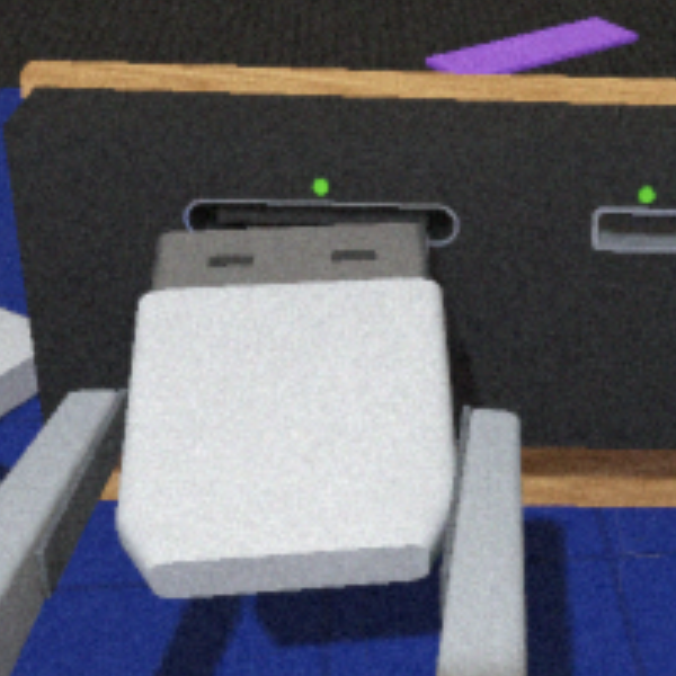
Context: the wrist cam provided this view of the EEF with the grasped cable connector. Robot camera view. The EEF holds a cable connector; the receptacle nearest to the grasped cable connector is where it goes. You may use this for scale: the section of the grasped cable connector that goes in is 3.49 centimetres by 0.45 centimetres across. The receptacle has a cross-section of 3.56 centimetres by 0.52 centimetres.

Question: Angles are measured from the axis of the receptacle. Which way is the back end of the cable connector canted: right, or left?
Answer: It's canted right.
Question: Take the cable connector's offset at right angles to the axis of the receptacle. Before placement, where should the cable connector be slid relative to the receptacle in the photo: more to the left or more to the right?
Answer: It should be slid more to the right.
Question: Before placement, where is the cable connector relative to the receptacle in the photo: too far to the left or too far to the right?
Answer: It's too far to the left.
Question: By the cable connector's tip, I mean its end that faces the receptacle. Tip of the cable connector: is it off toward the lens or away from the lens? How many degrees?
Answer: Toward the lens, 18°
